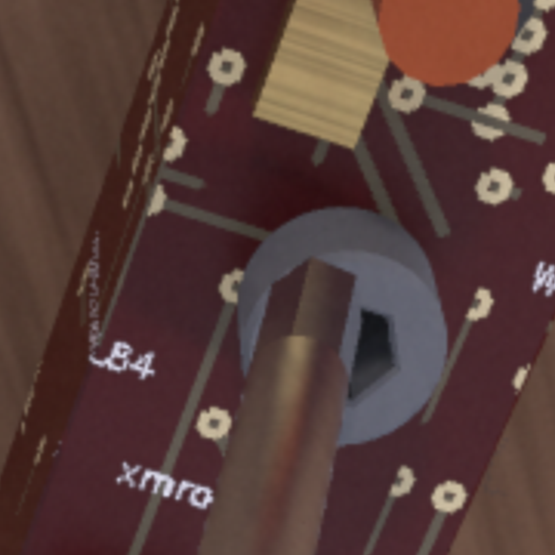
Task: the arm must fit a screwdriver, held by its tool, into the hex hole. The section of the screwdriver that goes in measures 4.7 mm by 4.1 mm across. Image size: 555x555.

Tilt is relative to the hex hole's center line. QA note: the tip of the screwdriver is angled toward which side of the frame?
Right
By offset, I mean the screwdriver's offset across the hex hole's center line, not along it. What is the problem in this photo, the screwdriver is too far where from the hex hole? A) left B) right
A
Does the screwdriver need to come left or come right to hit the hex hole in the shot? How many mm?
Right, 1 mm
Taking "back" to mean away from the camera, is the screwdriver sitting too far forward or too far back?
too far forward
